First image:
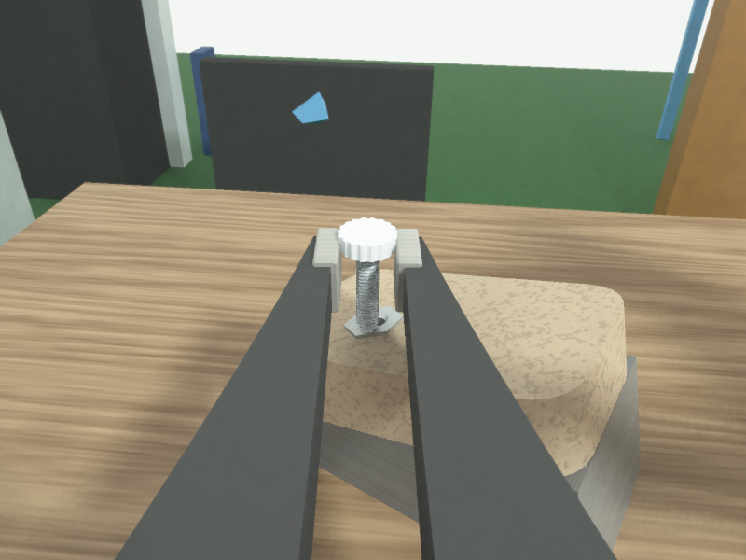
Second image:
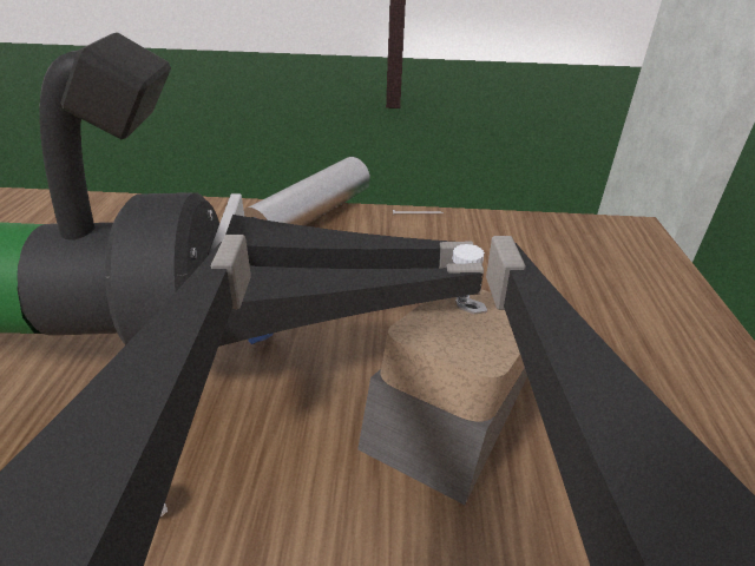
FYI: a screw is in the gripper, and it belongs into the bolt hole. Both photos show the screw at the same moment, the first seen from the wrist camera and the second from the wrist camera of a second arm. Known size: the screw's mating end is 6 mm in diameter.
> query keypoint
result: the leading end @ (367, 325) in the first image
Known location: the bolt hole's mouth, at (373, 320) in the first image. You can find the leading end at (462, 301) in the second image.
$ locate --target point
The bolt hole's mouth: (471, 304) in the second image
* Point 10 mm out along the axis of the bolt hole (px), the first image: (365, 288)
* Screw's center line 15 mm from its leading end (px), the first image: (367, 279)
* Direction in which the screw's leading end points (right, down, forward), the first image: [-0.01, 0.84, 0.54]
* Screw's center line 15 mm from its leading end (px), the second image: (465, 276)
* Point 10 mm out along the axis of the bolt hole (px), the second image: (476, 286)
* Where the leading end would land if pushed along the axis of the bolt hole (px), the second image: (462, 302)
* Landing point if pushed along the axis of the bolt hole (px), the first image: (368, 328)
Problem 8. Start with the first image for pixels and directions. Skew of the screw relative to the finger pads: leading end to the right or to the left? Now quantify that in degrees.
0.0°
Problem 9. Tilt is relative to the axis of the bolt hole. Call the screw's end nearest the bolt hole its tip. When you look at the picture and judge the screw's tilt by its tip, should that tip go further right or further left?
The tip should go further right.
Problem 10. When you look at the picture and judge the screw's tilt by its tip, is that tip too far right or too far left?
The tip is too far left.
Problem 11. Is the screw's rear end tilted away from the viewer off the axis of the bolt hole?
No
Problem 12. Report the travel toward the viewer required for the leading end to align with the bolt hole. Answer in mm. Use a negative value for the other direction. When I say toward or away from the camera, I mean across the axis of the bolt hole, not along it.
-4
